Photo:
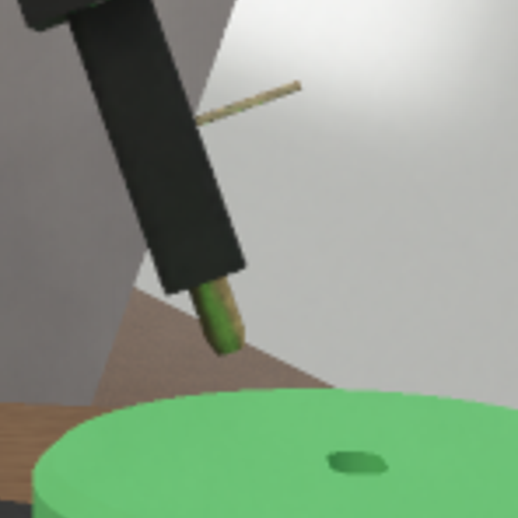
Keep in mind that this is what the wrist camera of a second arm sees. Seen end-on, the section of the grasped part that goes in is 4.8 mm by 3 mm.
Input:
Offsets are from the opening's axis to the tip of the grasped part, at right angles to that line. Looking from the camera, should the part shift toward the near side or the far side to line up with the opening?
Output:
Near side
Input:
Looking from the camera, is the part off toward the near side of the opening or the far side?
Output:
Far side
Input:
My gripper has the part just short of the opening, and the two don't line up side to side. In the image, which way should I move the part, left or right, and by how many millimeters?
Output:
Right, 8.0 mm
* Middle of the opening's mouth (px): [356, 462]
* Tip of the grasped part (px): [230, 349]
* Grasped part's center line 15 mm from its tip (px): [161, 154]
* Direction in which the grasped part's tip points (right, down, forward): [0.34, 0.94, -0.04]
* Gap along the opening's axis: 1.6 mm
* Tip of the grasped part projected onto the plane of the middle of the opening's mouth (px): [230, 371]
